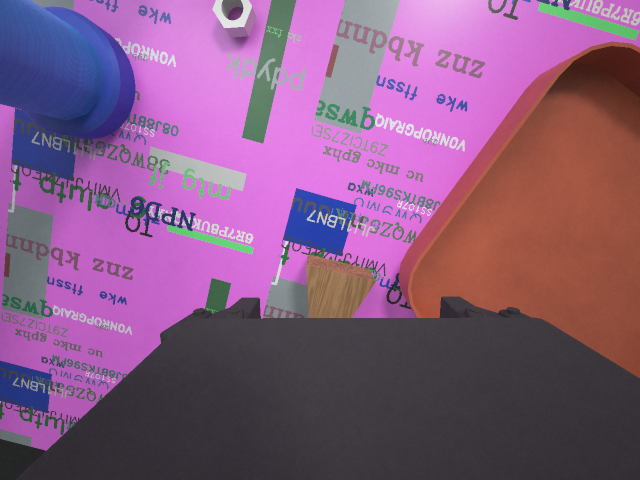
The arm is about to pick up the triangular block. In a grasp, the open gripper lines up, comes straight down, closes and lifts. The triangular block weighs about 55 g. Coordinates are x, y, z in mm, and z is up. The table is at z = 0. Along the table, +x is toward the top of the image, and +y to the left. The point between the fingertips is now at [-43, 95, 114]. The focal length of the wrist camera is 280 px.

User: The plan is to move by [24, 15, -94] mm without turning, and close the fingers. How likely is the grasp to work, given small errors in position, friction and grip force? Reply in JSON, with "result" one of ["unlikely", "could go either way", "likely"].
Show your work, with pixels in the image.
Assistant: Open fingertips: [268, 238] and [377, 236]
Their height above the table: 20 mm
Way in: clear.
Between the pads: nothing. They close 8 mm to the side of it.
Answer: {"result": "unlikely"}
